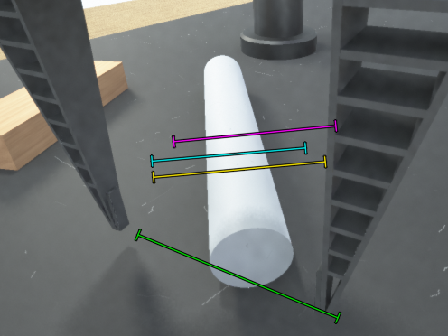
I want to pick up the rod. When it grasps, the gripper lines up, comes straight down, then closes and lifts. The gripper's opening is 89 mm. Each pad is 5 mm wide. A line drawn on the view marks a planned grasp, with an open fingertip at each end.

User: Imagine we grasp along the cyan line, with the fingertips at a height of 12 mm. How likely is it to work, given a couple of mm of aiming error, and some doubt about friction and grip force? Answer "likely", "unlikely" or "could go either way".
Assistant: likely
